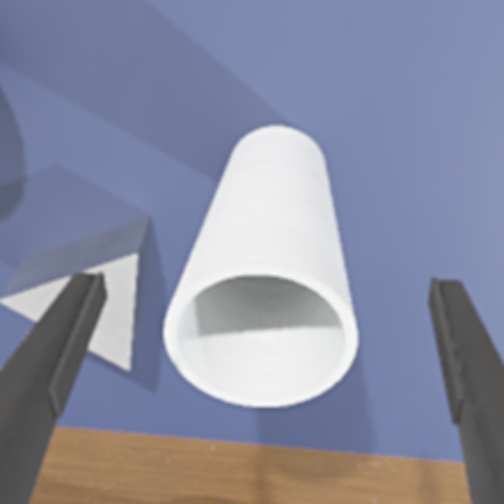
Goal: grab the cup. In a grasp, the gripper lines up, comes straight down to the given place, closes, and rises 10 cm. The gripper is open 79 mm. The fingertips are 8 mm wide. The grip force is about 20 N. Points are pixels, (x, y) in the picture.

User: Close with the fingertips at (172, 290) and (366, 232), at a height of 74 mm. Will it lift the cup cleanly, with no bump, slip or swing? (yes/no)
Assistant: yes
